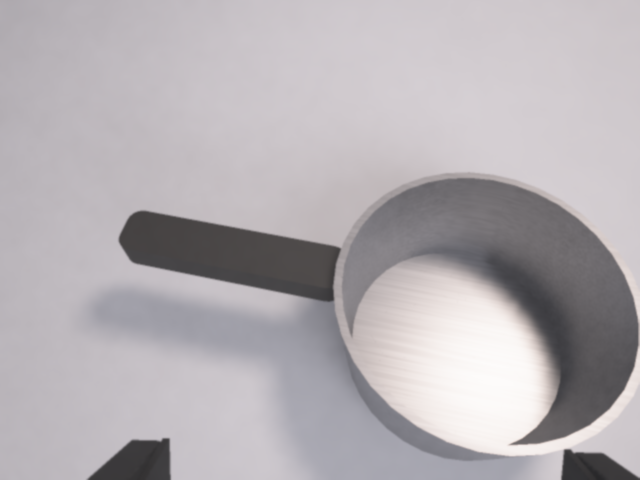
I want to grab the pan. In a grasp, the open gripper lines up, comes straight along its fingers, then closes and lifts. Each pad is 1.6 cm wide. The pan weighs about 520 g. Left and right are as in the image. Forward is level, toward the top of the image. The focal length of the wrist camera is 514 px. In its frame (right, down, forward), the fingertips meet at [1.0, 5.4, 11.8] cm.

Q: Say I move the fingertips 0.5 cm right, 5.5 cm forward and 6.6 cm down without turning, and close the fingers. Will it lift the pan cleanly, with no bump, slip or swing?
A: No

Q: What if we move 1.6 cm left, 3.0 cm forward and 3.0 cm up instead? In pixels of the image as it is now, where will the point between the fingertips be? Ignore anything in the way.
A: [293, 301]

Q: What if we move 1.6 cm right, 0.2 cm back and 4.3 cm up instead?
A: [488, 450]
